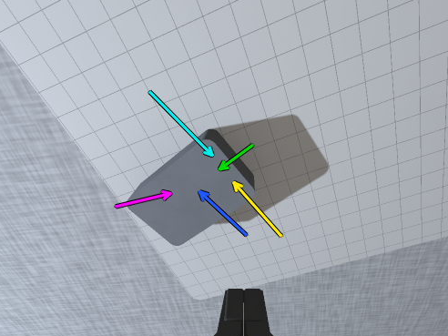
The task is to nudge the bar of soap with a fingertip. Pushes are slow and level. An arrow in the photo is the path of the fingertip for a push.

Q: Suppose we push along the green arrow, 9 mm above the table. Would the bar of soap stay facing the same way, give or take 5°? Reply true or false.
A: true
